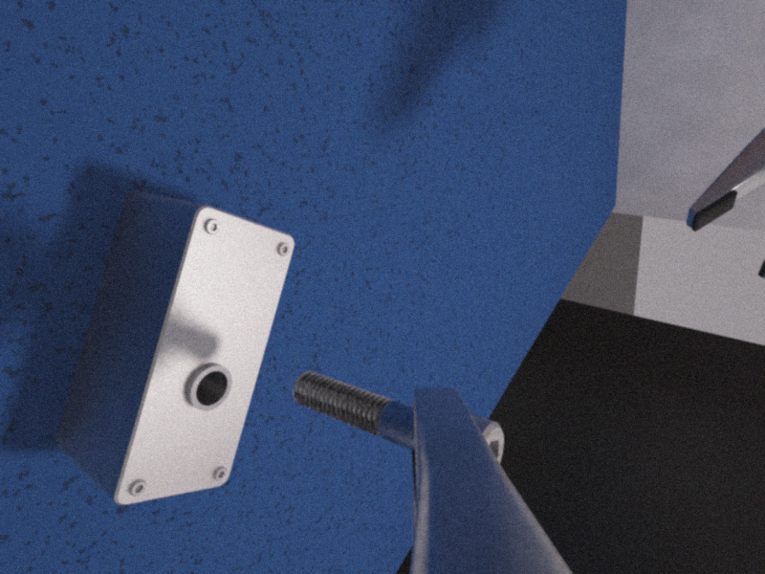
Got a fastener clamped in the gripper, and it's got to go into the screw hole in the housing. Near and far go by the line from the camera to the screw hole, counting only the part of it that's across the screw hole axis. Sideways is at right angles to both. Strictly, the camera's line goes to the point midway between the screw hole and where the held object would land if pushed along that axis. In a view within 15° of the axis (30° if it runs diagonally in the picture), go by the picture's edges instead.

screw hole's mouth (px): (212, 388)
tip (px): (304, 387)
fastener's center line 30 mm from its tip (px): (389, 419)
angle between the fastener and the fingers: 53 deg
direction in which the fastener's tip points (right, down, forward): [-0.80, -0.15, 0.58]
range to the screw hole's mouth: 16.3 cm
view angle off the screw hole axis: 42 deg
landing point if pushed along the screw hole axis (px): (242, 357)
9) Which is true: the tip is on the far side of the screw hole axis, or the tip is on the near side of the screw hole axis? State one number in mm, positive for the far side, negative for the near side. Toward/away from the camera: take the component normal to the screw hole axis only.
4
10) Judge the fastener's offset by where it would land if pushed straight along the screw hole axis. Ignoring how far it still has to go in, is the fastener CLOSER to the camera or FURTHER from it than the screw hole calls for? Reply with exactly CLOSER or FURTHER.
FURTHER
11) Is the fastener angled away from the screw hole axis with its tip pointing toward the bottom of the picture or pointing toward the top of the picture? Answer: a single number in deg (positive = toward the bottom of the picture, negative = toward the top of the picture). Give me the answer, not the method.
3
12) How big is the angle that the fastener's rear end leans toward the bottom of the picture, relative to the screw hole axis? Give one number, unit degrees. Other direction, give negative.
-3
